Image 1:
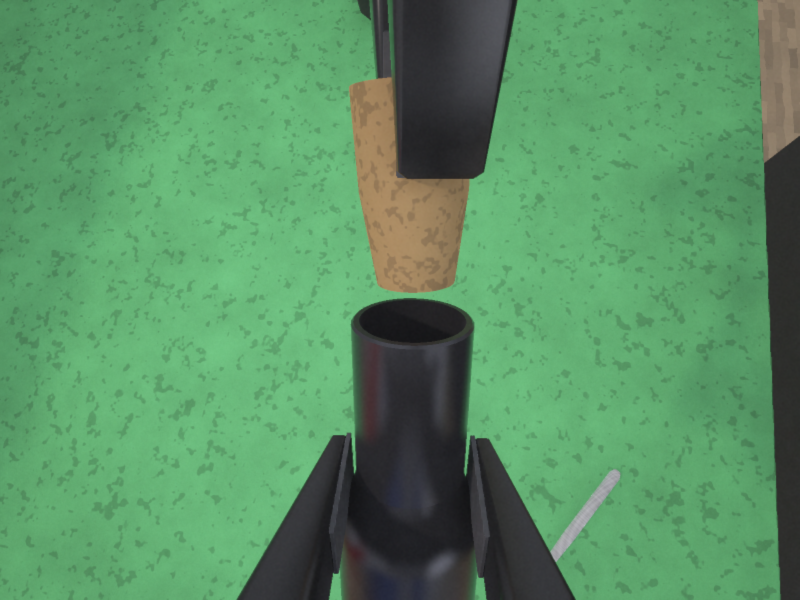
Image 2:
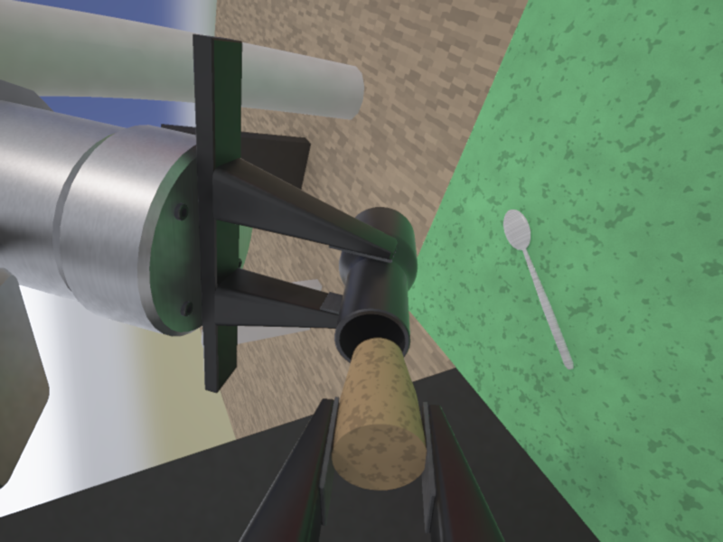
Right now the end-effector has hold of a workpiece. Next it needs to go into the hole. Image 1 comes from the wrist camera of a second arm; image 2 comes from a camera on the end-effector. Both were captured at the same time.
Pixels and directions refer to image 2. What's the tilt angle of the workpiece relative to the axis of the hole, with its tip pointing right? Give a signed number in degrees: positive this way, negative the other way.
-3

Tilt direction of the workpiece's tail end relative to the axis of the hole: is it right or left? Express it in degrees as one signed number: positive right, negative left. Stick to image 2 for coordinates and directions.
3

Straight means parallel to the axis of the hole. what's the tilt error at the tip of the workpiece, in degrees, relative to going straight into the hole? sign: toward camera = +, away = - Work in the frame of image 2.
-2°

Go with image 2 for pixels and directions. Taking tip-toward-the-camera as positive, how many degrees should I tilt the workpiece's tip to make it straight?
2 degrees

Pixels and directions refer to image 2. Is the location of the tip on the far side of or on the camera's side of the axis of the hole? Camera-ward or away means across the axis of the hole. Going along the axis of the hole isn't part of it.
Far side

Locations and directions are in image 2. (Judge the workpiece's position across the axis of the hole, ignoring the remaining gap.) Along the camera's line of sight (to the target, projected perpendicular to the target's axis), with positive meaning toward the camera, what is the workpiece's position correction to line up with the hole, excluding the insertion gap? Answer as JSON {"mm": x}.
{"mm": 0.6}

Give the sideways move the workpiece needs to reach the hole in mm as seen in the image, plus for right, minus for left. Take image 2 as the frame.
-1.8 mm

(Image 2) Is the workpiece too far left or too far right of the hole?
right

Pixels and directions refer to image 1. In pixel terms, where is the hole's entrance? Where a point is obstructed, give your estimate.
(412,318)

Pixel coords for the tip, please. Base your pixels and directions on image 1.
(415,281)

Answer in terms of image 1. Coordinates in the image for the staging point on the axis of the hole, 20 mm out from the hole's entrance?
(414,194)

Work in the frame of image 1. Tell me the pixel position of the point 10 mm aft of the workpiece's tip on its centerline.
(414,219)

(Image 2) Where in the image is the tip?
(377,358)

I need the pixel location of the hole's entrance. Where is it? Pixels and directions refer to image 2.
(372,341)

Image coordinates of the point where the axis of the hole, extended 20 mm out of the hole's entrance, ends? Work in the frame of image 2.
(367,399)

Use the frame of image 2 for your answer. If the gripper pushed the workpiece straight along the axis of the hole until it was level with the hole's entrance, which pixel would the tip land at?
(378,343)

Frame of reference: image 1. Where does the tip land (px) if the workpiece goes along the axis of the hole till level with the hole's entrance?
(415,314)
